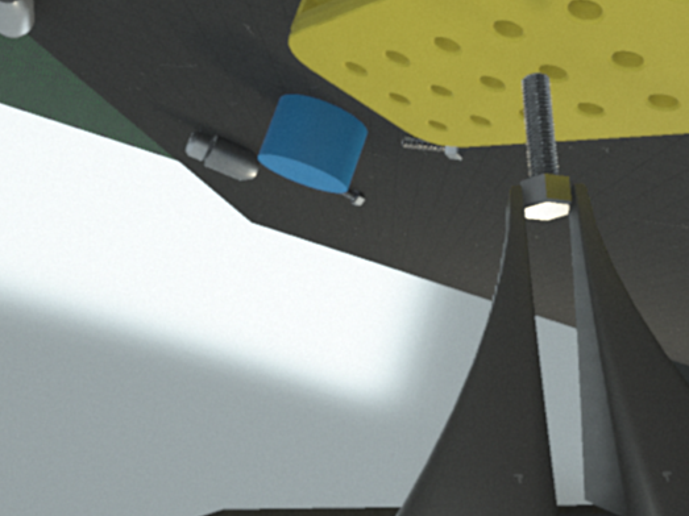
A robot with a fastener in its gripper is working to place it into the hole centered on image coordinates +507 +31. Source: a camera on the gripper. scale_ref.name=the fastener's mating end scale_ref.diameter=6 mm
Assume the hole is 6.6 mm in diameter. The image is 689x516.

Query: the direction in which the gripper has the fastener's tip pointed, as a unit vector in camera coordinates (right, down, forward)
[-0.02, -0.95, 0.30]
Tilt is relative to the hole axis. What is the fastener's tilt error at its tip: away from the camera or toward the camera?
The tip is off by 8° away from the camera.
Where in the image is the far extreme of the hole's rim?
(505, 39)
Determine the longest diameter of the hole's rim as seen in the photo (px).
31 px
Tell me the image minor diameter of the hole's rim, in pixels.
17 px
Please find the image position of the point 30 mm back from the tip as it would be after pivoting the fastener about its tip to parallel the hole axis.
(495, 210)
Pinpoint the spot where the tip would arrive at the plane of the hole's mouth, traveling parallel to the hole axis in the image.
(545, 46)
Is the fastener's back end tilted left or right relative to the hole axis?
right
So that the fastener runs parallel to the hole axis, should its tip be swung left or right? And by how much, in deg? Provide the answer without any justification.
right, 19 deg
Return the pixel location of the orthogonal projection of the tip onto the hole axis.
(496, 64)
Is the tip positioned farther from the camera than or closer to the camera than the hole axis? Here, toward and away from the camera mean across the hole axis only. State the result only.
farther
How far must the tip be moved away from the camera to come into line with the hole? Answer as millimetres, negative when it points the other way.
-2
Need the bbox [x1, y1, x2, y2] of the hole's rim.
[492, 22, 522, 40]
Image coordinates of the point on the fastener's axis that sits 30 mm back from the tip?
(546, 210)
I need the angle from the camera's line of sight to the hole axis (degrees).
59 deg
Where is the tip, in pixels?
(535, 79)
